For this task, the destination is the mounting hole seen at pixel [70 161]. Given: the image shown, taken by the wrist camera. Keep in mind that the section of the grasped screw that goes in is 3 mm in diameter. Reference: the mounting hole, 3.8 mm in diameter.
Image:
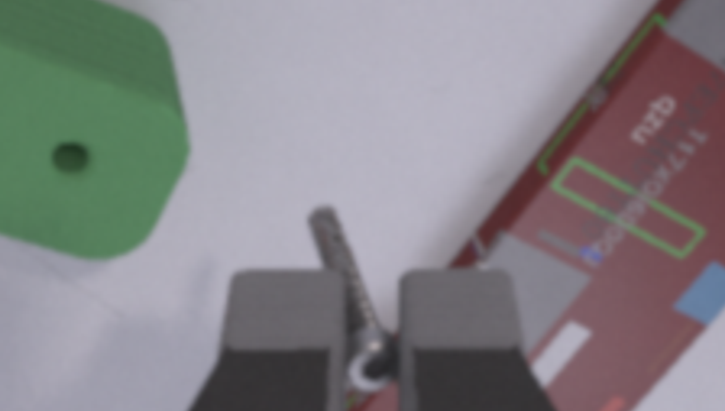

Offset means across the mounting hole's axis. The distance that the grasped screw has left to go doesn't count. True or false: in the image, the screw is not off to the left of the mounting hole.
True
